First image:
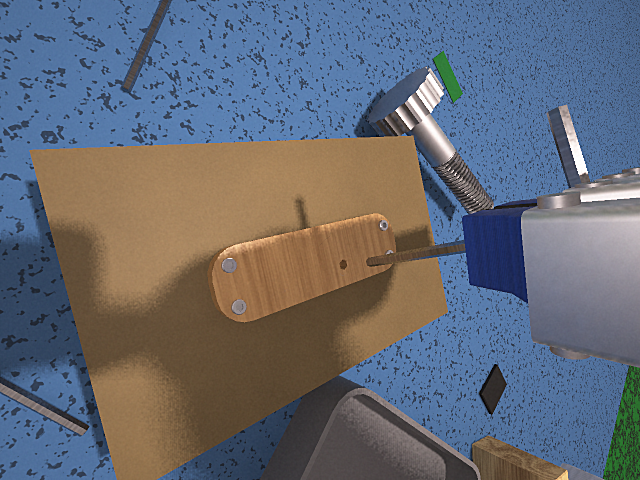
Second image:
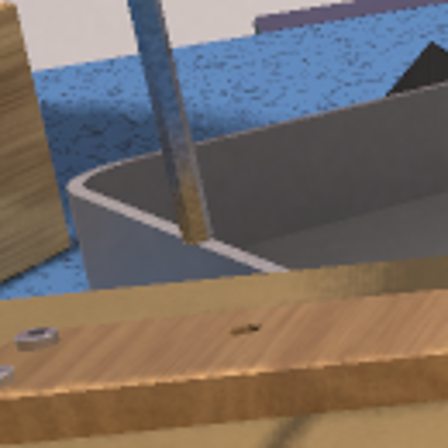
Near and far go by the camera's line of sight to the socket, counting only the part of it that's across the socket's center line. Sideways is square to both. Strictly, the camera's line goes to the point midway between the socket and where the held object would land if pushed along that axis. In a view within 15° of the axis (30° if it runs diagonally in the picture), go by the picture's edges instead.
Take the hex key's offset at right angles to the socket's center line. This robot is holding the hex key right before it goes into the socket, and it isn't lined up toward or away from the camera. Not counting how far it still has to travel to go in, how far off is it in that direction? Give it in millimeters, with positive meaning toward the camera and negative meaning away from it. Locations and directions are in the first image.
-2.7 mm

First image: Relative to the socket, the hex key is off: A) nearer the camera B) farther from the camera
B

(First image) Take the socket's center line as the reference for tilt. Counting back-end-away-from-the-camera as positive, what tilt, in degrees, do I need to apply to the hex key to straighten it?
3 degrees

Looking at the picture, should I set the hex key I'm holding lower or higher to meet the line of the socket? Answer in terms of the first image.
lower

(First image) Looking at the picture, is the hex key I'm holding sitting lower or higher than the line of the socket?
higher

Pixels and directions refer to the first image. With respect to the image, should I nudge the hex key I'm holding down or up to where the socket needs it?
down

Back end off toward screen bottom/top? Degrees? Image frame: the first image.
Toward screen top, 5°

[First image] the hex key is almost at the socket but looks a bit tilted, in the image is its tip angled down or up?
its tip is angled down.
